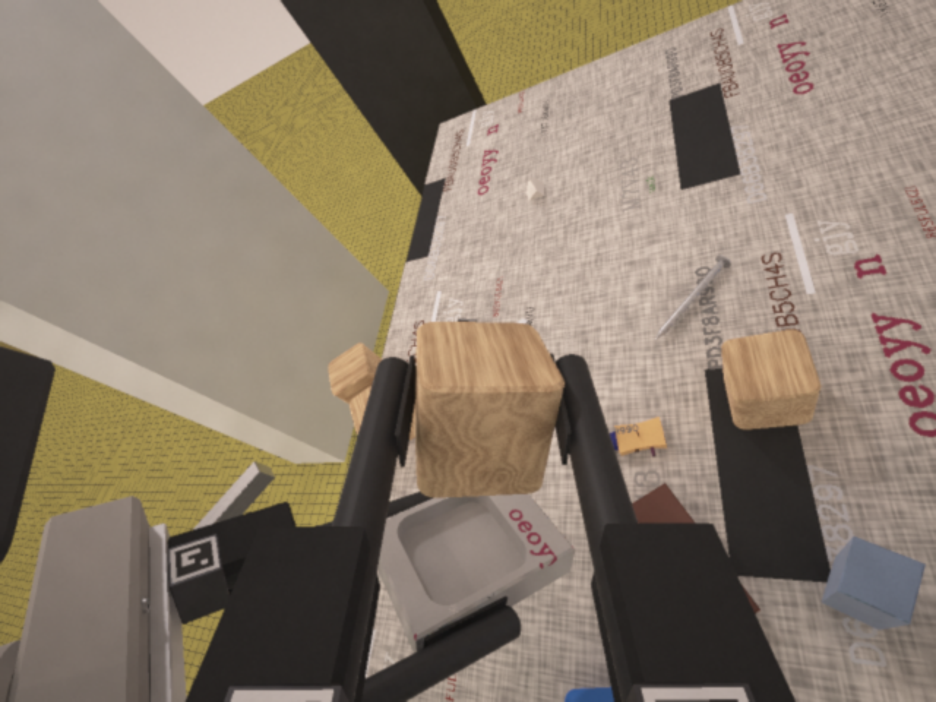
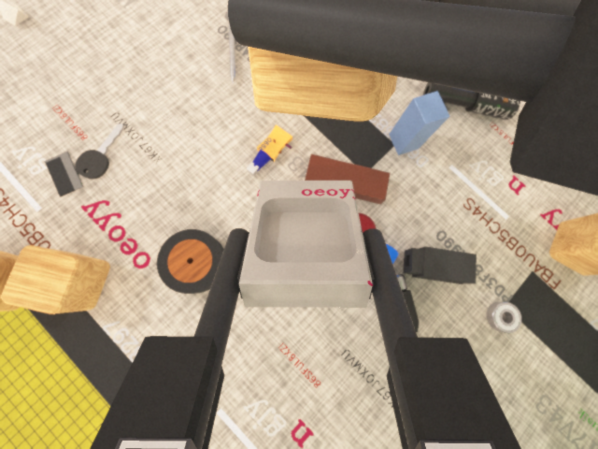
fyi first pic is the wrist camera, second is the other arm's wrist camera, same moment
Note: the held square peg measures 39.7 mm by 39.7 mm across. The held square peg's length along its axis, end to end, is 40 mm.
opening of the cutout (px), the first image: (460, 540)
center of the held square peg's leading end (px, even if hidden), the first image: (474, 453)
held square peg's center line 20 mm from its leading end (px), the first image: (479, 406)
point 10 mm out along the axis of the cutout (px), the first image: (461, 525)
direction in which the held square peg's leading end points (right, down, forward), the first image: [-0.08, 0.86, 0.51]
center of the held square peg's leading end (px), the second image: (328, 99)
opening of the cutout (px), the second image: (305, 226)
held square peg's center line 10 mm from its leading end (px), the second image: (329, 66)
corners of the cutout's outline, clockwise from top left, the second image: (263, 197), (347, 198), (358, 262), (251, 262)
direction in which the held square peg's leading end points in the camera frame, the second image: [0.02, 0.79, 0.61]
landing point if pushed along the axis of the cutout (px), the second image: (322, 225)
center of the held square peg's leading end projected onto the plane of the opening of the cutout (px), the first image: (471, 554)
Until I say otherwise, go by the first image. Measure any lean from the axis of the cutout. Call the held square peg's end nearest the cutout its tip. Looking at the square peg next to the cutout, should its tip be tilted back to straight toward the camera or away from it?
Its tip should be tilted back away from the camera.
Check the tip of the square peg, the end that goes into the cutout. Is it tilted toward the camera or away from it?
Toward the camera
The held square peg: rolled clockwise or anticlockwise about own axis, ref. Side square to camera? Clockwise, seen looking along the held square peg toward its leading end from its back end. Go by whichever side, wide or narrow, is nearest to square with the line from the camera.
anticlockwise
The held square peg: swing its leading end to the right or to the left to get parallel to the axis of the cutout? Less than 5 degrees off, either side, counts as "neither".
neither
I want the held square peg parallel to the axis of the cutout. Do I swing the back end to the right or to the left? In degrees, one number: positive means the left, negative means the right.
4
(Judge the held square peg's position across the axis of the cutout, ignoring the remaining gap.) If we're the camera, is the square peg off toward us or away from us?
toward us
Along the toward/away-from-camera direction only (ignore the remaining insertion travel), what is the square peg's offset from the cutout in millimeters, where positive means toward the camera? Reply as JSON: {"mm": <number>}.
{"mm": 6}
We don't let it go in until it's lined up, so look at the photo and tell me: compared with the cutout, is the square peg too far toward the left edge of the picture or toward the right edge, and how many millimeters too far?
Toward the right edge, 5 mm
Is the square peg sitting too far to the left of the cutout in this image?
No
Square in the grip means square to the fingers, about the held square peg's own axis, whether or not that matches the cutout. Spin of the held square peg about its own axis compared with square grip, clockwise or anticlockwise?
anticlockwise
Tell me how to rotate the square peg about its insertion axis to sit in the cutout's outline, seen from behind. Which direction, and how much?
Counterclockwise, 23 degrees
